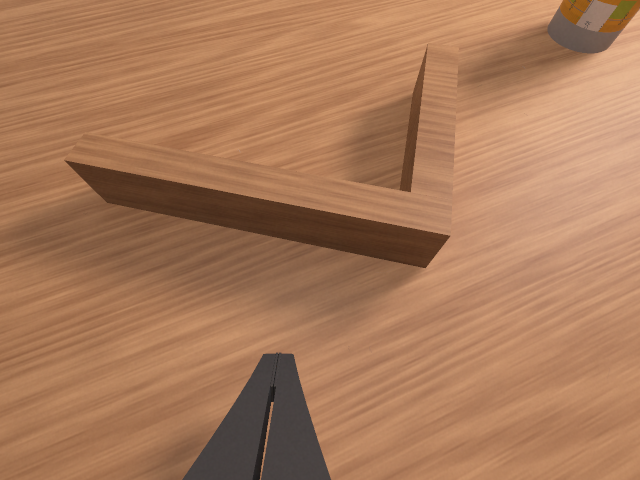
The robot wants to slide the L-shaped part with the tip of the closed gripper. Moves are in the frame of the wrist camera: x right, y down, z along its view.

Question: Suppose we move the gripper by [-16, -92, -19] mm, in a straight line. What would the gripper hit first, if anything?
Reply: Nothing
